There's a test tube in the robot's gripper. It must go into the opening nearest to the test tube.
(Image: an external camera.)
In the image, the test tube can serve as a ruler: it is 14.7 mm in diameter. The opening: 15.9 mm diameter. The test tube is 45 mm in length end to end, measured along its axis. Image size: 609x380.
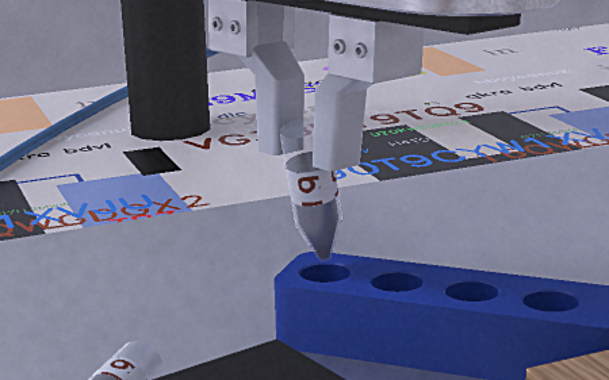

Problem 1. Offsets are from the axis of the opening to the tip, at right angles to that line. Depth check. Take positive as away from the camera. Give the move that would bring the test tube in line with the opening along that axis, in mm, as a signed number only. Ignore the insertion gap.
-3.4

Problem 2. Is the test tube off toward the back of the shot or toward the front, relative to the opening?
Toward the back

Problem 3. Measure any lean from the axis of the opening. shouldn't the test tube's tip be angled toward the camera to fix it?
yes

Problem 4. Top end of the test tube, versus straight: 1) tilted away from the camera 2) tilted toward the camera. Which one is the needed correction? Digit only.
1

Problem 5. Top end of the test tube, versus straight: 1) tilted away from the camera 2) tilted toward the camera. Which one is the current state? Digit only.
2

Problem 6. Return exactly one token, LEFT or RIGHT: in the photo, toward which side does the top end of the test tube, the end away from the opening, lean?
LEFT
